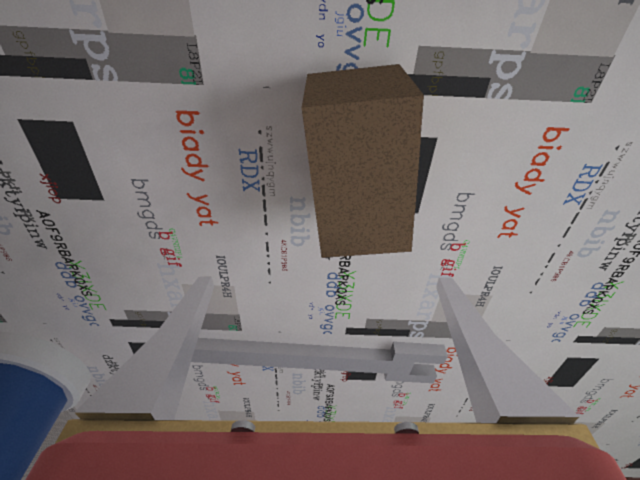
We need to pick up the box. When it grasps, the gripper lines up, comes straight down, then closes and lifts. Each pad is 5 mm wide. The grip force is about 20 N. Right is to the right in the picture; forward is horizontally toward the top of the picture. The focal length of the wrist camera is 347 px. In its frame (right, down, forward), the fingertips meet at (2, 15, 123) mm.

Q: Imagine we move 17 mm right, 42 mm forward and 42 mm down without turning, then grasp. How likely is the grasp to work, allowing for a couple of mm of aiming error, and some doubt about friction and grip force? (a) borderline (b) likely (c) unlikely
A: b

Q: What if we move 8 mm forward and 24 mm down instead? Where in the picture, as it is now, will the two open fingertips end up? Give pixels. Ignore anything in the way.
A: (224, 223) and (426, 223)

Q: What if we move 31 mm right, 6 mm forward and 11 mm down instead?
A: (300, 248) and (516, 249)
